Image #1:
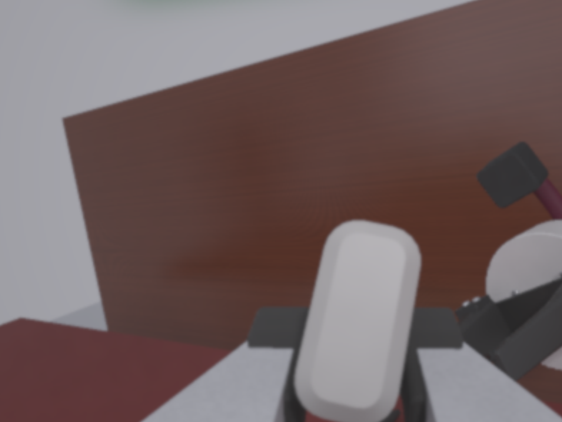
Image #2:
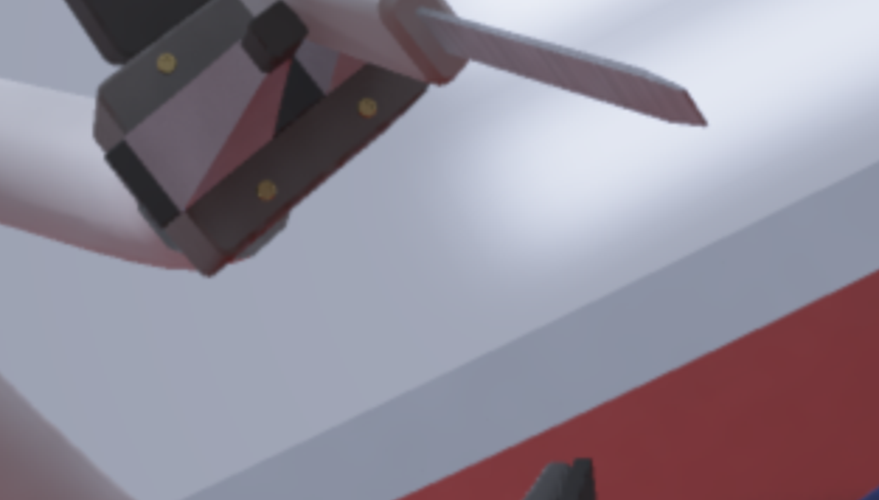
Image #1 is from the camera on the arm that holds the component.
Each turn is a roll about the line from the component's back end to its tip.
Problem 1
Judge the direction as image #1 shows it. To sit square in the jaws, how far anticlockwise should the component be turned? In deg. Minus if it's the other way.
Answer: 12

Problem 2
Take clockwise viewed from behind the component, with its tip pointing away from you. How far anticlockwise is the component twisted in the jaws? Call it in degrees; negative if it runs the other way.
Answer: -12
